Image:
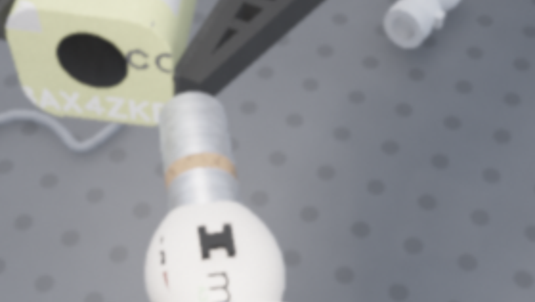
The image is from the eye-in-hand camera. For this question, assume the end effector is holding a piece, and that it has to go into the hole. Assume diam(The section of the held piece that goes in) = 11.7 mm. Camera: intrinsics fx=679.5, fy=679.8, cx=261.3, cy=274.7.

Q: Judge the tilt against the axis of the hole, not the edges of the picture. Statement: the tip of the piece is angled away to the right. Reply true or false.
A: false
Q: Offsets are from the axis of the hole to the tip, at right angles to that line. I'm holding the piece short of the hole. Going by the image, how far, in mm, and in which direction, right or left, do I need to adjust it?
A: 19.0 mm, left
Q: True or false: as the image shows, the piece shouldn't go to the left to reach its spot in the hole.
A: False
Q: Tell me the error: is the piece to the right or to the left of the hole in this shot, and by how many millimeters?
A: To the right, 19.0 millimeters
